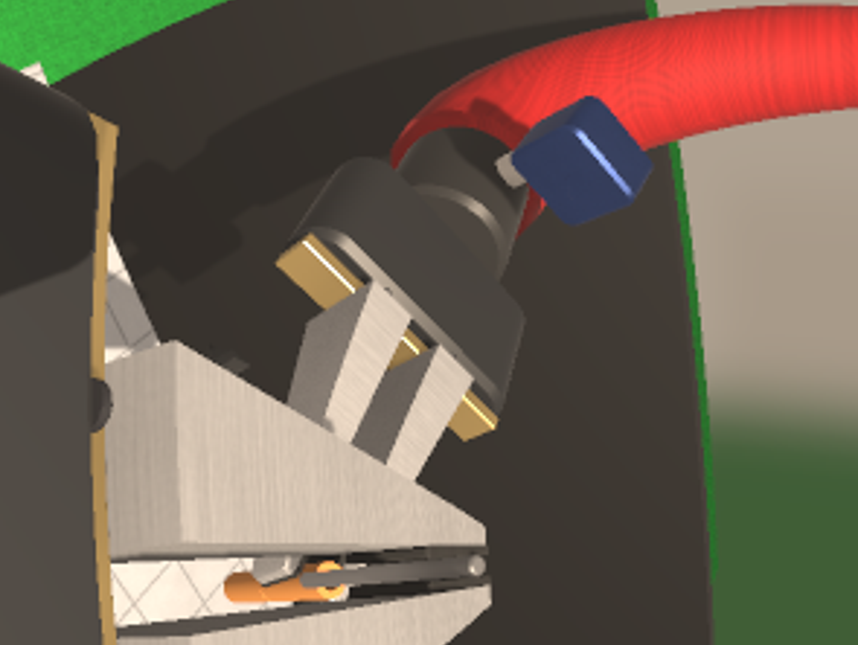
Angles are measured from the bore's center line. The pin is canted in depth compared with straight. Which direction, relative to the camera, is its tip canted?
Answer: Away from the camera
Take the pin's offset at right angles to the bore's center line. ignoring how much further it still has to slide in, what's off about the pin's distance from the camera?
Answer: it's too close
